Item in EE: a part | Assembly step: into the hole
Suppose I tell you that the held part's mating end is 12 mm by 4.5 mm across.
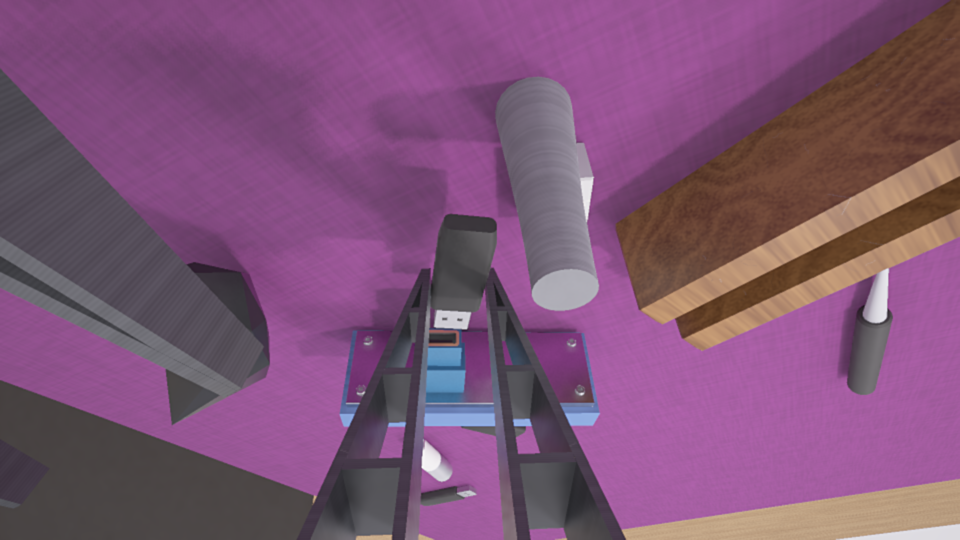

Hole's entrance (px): (439, 338)
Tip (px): (450, 323)
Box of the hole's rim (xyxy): [422, 332, 456, 343]
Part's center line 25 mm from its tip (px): (459, 279)
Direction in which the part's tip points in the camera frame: [-0.16, 0.64, 0.75]
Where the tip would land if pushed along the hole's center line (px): (449, 338)
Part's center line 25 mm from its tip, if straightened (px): (451, 279)
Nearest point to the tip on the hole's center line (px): (439, 322)
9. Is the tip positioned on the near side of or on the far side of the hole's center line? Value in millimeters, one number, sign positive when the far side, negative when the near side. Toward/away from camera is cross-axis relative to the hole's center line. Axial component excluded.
-0.3
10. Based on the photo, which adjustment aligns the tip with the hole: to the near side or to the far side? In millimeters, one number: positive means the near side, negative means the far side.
-0.3
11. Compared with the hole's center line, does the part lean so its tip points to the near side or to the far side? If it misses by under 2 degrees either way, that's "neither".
neither
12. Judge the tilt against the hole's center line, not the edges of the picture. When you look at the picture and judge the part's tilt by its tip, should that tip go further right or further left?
The tip should go further right.
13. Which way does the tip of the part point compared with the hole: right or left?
Left
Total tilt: 5 degrees
